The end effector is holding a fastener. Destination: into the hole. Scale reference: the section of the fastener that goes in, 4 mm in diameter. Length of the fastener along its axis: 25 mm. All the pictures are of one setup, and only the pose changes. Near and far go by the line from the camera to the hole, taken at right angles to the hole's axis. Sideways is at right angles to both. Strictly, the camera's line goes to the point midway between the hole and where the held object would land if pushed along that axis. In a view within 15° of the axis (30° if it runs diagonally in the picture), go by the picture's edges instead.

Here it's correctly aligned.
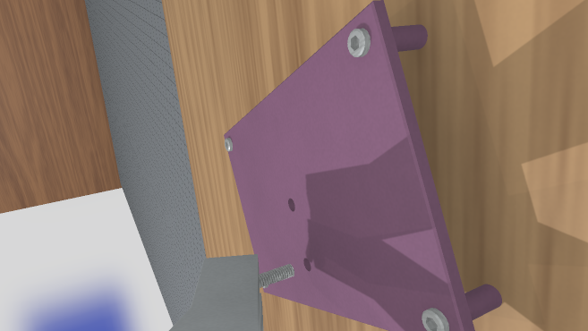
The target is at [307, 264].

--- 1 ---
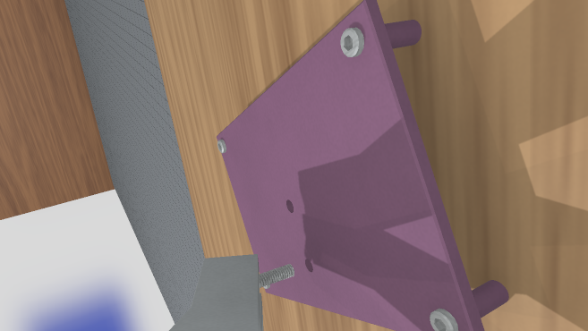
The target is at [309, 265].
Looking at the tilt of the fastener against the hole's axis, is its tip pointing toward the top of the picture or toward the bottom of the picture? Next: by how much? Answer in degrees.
Down, 4°
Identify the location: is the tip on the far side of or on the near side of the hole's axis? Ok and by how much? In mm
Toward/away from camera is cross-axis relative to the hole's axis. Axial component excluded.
Far side, 1.1 mm
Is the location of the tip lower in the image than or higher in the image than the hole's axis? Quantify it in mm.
Higher, 0.8 mm

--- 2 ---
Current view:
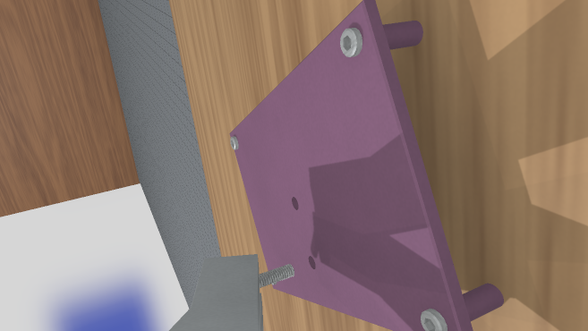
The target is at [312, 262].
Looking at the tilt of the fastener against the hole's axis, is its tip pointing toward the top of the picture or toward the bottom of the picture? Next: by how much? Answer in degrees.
Down, 1°
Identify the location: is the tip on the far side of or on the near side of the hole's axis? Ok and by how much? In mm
0.0 mm
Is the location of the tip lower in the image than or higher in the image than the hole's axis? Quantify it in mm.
0.0 mm

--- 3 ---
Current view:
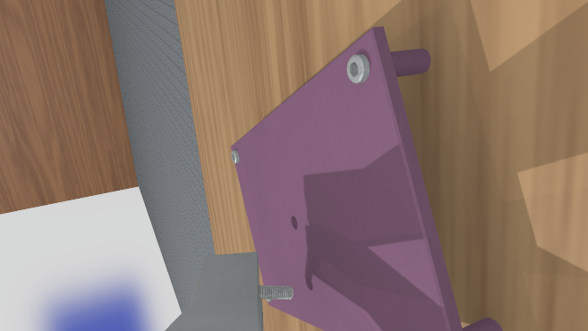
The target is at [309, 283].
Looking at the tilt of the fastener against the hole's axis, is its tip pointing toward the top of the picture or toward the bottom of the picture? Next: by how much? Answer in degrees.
Down, 16°
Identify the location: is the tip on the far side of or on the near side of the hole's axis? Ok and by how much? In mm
Far side, 3.1 mm
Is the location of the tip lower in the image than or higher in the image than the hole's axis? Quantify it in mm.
Lower, 0.8 mm

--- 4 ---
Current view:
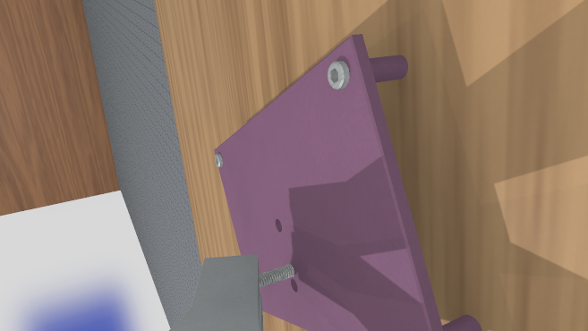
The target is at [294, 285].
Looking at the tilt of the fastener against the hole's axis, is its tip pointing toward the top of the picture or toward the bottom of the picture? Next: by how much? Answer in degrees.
0°
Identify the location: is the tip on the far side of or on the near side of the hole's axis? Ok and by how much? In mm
Near side, 3.4 mm
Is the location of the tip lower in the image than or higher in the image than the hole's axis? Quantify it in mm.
Higher, 4.5 mm

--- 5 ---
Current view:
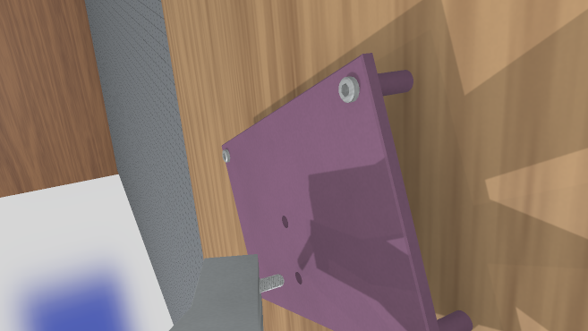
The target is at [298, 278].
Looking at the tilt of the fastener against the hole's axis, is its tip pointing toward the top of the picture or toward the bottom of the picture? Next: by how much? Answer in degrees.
Down, 2°
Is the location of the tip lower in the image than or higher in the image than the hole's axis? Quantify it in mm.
Higher, 1.4 mm

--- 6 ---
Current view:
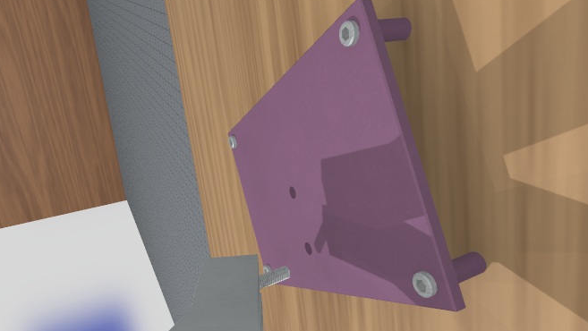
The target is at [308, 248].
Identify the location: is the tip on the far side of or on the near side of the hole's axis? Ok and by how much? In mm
Near side, 0.6 mm
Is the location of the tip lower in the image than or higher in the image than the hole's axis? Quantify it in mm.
Lower, 4.8 mm

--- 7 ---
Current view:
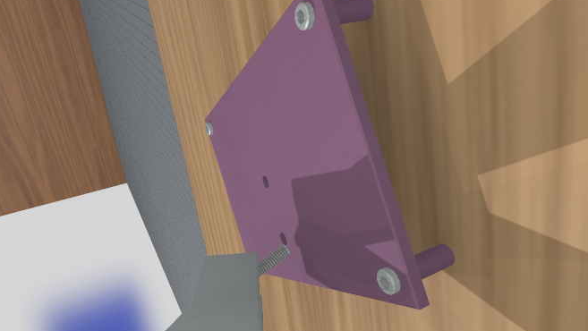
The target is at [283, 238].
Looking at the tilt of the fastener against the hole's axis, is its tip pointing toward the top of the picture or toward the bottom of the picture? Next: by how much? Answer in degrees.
Up, 15°
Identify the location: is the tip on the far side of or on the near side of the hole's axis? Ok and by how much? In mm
Near side, 8.0 mm
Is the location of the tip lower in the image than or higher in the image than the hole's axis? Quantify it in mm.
Lower, 3.3 mm
